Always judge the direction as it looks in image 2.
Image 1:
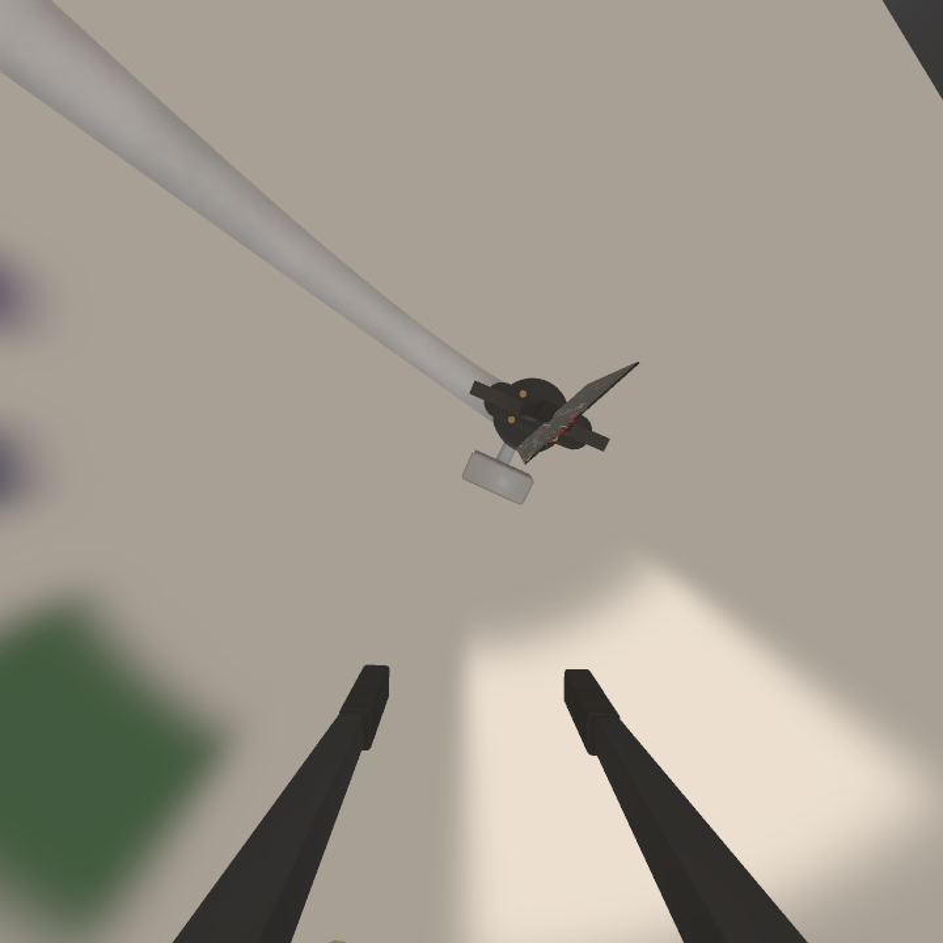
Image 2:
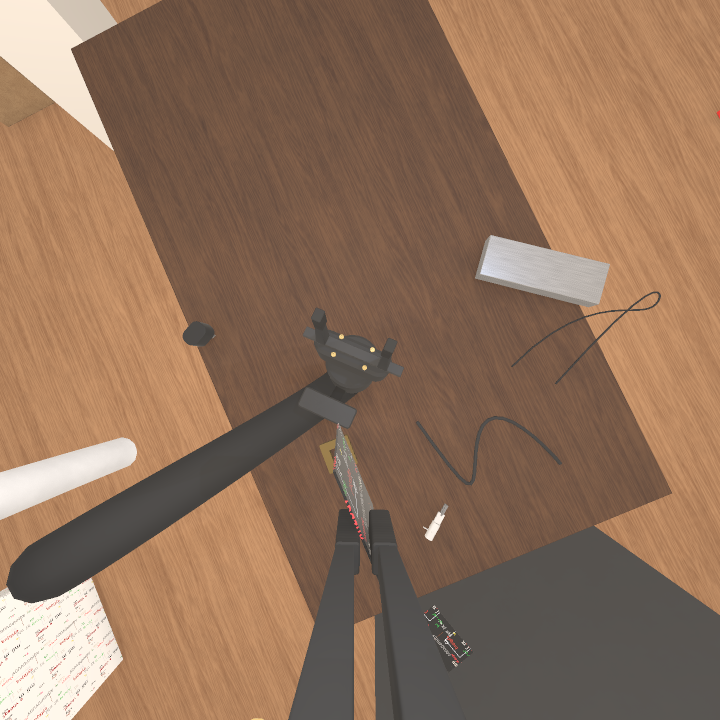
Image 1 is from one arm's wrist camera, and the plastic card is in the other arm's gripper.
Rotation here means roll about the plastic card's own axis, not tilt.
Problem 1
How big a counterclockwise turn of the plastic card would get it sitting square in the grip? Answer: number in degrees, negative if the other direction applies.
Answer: -23.9

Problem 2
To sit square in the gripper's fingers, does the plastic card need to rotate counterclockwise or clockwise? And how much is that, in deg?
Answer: clockwise, 23.9°

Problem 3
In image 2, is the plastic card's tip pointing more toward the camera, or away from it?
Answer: away
